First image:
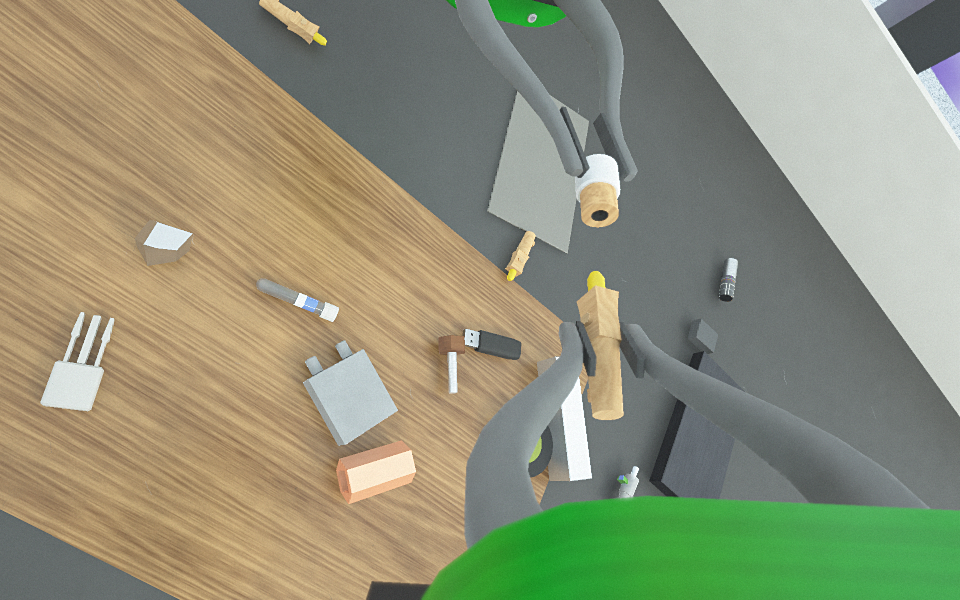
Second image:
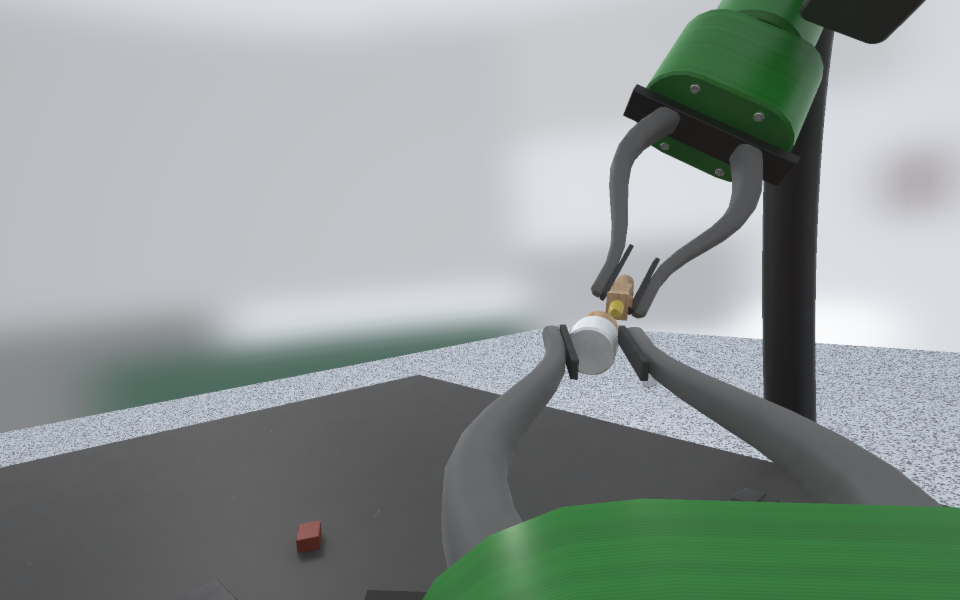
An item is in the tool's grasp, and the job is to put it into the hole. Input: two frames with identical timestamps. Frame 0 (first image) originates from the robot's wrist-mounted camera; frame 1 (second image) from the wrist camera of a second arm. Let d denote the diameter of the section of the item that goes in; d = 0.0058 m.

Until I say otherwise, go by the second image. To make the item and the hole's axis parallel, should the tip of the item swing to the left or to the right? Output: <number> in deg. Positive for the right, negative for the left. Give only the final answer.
-0.6

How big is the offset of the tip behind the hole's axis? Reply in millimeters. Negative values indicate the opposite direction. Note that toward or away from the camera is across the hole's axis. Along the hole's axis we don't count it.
0

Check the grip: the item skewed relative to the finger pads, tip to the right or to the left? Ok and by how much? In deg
0.7° right

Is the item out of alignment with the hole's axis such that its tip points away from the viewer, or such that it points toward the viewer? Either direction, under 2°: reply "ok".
ok

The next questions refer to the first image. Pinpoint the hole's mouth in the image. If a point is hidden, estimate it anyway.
(599, 215)

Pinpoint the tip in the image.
(595, 273)

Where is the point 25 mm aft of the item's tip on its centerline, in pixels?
(601, 338)

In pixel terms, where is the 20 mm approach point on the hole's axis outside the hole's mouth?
(603, 259)

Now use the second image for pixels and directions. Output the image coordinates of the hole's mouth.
(599, 328)

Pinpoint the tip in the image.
(614, 313)

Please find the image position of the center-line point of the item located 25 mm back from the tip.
(620, 297)

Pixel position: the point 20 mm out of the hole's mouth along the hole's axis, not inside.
(605, 313)

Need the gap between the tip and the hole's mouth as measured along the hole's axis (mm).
26

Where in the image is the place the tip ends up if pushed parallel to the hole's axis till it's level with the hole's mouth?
(607, 333)

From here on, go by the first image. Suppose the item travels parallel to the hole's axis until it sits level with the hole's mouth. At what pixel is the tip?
(590, 215)
